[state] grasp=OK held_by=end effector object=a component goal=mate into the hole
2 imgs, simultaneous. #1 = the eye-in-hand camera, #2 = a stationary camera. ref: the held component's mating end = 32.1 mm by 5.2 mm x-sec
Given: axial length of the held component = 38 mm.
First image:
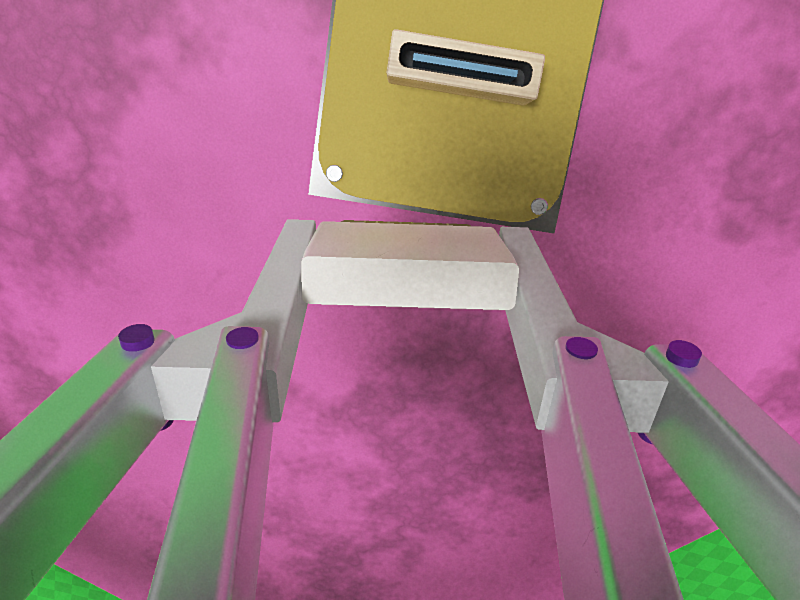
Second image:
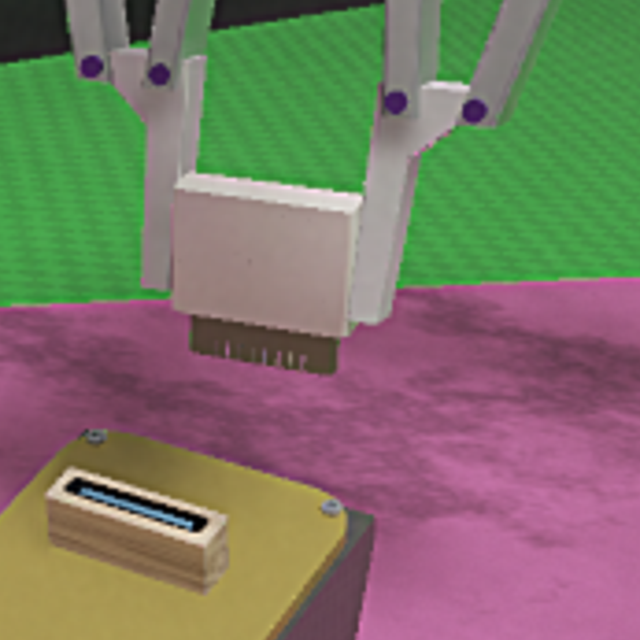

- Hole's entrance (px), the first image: (465, 64)
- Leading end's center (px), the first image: (405, 232)
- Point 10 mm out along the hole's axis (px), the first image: (470, 56)
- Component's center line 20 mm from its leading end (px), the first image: (407, 255)
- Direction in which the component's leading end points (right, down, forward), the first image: [-0.01, -0.34, 0.94]
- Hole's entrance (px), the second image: (135, 504)
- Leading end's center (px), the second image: (262, 359)
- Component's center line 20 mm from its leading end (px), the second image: (265, 272)
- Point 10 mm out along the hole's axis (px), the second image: (133, 466)
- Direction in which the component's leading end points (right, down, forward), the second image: [0.07, 0.83, 0.55]
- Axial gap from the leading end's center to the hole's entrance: 12.2 mm
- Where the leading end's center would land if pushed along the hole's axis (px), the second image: (262, 406)
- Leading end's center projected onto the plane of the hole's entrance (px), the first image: (405, 227)
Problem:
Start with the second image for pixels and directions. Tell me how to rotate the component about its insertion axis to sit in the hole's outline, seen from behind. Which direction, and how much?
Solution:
Clockwise, 7 degrees
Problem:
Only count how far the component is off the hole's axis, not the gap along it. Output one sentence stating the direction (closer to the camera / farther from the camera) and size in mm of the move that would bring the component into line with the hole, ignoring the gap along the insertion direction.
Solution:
Move it 32.3 mm closer to the camera.
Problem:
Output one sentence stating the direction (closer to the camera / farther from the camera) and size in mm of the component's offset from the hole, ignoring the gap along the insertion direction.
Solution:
The component is 32.3 mm farther from the camera.
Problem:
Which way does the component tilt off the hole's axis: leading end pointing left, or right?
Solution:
Left
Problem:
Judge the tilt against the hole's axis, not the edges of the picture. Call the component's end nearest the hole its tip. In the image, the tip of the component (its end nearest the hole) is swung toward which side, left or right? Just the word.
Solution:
left
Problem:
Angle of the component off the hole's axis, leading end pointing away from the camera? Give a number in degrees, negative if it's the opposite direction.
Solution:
-8
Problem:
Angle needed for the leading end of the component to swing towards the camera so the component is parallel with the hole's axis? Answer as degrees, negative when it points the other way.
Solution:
-8
